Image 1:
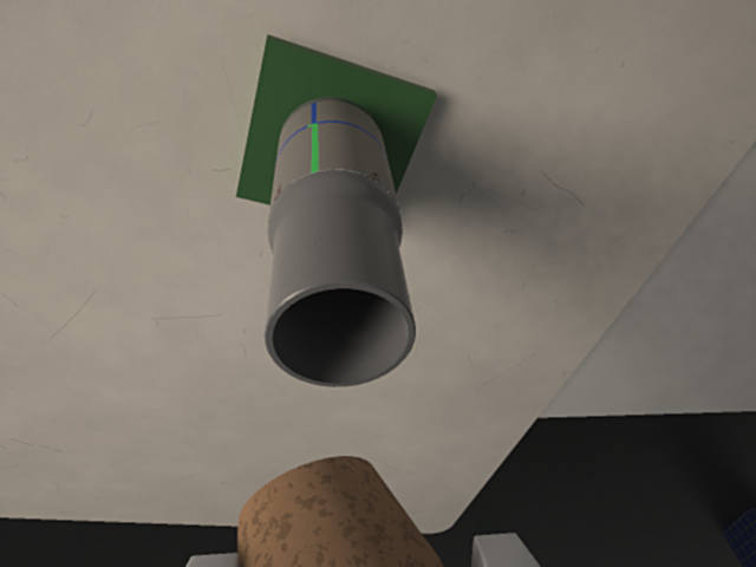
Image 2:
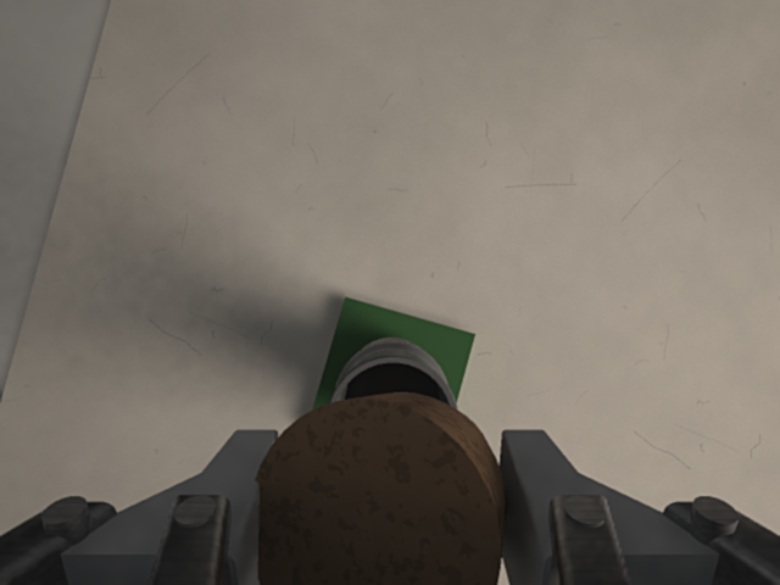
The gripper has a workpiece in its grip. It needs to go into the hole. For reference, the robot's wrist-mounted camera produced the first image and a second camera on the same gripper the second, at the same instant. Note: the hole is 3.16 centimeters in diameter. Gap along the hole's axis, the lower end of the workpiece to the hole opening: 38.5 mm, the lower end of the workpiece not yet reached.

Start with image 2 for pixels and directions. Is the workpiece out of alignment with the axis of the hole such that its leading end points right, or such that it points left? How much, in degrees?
17° right
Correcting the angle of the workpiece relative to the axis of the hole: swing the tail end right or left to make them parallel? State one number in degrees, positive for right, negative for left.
17
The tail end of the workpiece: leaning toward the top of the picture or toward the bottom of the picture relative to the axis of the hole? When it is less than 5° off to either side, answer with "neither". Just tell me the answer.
neither
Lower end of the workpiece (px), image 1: (310, 499)
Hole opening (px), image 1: (341, 340)
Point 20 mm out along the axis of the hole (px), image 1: (345, 411)
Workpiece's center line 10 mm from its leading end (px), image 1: (328, 557)
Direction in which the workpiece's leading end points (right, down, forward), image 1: [-0.38, -0.62, 0.68]
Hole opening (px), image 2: (392, 422)
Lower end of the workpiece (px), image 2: (429, 467)
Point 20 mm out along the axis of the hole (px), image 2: (393, 439)
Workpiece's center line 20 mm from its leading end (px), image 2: (400, 497)
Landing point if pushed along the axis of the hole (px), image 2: (418, 427)
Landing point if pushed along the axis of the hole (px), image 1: (311, 337)
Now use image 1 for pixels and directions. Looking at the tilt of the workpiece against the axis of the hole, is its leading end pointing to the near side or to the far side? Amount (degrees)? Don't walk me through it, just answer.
2° to the near side
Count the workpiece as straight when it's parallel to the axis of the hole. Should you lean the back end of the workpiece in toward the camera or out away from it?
toward
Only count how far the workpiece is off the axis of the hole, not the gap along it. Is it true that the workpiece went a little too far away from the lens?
No
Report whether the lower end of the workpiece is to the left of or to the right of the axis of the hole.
Left
